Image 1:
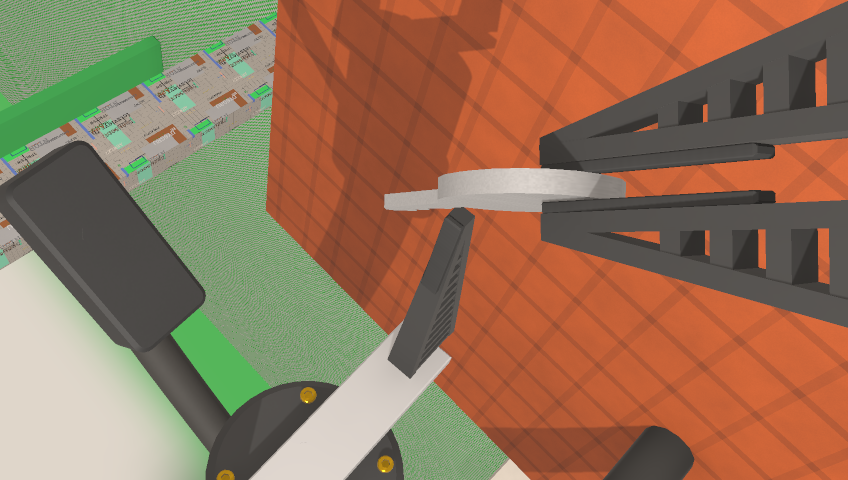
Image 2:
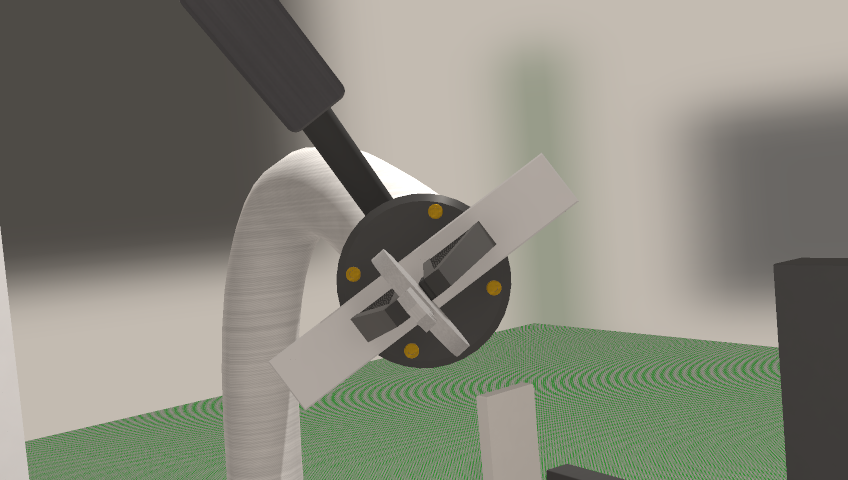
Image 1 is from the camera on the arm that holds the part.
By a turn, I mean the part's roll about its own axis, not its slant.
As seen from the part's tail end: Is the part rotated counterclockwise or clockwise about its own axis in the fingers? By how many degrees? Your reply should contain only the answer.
4° clockwise
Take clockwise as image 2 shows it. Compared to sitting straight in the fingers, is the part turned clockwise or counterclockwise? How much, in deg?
4° counterclockwise
